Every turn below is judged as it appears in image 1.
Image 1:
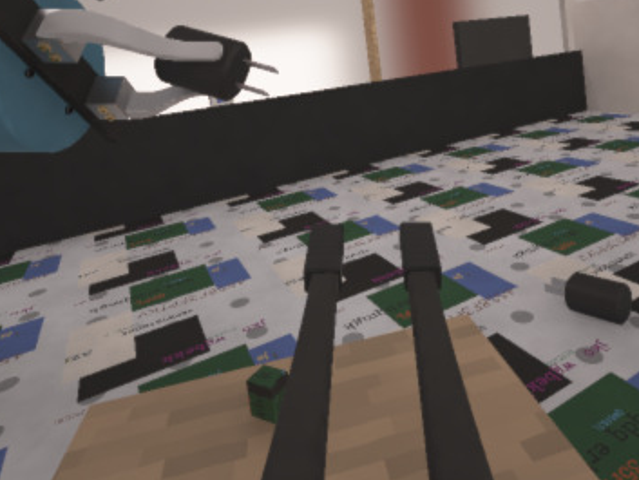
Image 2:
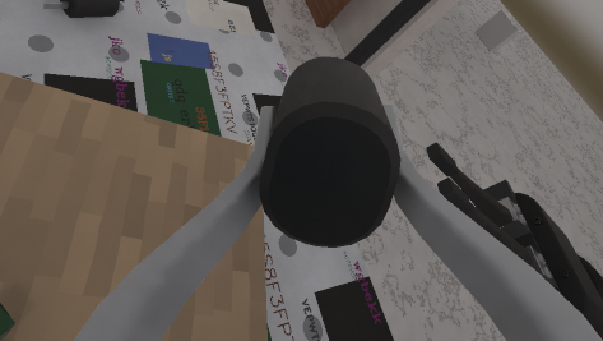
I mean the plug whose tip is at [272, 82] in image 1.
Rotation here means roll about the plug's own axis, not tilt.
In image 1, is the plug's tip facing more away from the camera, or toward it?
Toward

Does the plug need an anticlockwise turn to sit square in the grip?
No

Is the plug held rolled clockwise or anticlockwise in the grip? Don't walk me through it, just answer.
Anticlockwise
